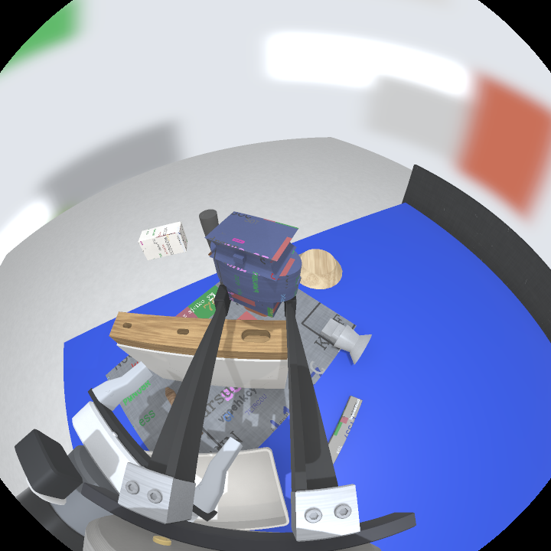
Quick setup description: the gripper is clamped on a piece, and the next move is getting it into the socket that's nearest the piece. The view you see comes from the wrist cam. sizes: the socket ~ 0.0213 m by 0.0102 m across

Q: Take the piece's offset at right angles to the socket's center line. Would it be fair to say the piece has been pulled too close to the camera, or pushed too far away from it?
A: pushed
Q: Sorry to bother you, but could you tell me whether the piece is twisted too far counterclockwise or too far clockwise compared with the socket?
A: Clockwise
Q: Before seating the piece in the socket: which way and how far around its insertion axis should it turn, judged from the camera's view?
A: counterclockwise 24°
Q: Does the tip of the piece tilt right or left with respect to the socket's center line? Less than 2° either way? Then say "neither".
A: neither
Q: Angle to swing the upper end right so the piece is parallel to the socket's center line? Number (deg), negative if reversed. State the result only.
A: -1
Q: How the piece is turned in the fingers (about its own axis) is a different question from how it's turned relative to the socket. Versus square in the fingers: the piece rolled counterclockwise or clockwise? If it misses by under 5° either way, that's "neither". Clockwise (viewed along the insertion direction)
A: clockwise
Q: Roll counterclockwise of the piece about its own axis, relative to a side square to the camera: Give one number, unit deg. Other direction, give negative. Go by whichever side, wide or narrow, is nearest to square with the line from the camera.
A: -32
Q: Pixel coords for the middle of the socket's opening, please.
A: (255, 335)
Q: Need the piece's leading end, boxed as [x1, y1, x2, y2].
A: [244, 299, 271, 316]
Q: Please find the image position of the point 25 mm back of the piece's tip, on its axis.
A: (255, 284)
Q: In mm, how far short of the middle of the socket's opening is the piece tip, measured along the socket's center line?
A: 21.6 mm
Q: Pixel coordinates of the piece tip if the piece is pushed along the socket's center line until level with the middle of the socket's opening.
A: (259, 323)
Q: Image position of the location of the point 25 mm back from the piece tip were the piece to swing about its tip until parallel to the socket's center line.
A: (254, 284)
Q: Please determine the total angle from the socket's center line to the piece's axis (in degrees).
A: 1°
